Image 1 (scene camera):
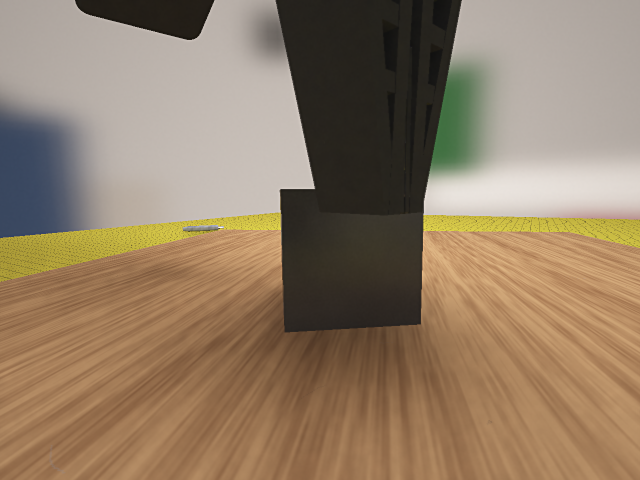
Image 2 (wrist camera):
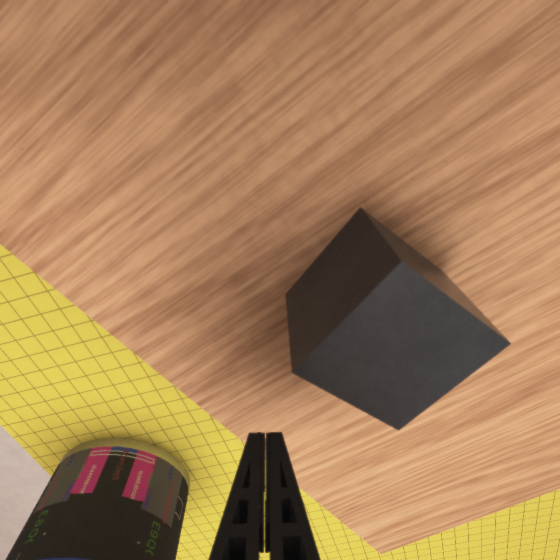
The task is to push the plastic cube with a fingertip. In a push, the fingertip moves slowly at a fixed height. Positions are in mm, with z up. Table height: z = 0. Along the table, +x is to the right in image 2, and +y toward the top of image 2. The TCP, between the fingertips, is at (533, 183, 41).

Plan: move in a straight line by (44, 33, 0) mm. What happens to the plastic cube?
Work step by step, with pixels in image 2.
The push goes from (265, 447) to (396, 379).
In image 2, it goes mostly right.
The center of mass is at (378, 314). Projected to the push's height, it's at (394, 347).
The push's line passes below the center of mass.
Pushing right, below the center of mass, turns it counterclockwise.
Answer: It slides, and turns counterclockwise by about 30° (seen from above).

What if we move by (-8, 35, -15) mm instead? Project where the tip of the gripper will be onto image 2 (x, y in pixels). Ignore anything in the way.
(242, 347)

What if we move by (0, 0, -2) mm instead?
(265, 444)

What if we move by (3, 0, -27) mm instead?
(273, 391)
